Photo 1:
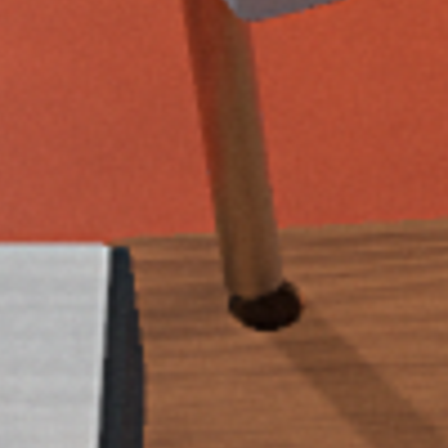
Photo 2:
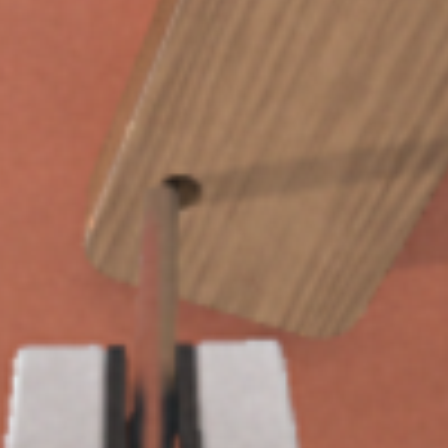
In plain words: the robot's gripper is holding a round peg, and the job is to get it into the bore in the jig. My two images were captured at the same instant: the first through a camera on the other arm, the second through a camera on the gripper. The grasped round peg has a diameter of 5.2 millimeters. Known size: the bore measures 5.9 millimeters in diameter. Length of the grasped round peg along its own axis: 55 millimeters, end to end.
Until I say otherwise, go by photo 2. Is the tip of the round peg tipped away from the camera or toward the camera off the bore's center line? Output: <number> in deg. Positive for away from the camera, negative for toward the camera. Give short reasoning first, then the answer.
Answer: Tip at (161, 199)
30 mm back along its center line: (156, 340)
If it were straight, that would be at (163, 329)
The difference has a component of 11.4 px away from the camera
At about 6.38 px/mm, that's 11.4 / 6.38 = 1.8 mm
Its back end leans asin(1.8 / 30) = 3° that way, so its tip points toward the camera
Answer: -3

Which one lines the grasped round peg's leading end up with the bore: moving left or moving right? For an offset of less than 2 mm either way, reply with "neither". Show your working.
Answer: Tip at (161, 199), bore at (179, 194)
Gap along the axis ≈ 1.2 mm
Pushed straight in, it lands at (161, 195)
Its miss has a component of 17.7 px left
Scale that way ≈ 7.01 px/mm
Offset = 17.7 / 7.01 = 2.5 mm
Answer: Right

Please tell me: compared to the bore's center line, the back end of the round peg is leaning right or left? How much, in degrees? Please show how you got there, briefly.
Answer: Tip at (161, 199)
30 mm back along its center line: (156, 340)
If it were straight, that would be at (163, 329)
The difference has a component of 7.9 px left
At about 8.13 px/mm, that's 7.9 / 8.13 = 1.0 mm
Its back end leans asin(1.0 / 30) = 2° that way, so its tip points right
Answer: 2° left

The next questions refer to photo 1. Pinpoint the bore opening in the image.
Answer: (267, 304)

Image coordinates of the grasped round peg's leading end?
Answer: (253, 276)

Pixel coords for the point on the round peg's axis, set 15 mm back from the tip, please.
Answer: (234, 143)

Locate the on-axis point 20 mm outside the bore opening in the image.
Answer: (259, 123)

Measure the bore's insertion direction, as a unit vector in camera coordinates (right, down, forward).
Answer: [0.02, 0.72, 0.69]

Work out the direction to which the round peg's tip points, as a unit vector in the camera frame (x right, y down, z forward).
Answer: [0.08, 0.72, 0.69]

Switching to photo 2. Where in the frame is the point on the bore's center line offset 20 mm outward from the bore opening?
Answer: (182, 275)

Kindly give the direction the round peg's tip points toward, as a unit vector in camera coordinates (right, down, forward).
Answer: [-0.04, -0.68, 0.73]

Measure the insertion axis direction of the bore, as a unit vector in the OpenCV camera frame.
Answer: [-0.08, -0.63, 0.77]

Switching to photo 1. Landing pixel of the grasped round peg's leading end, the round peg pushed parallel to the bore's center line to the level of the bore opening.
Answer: (253, 286)
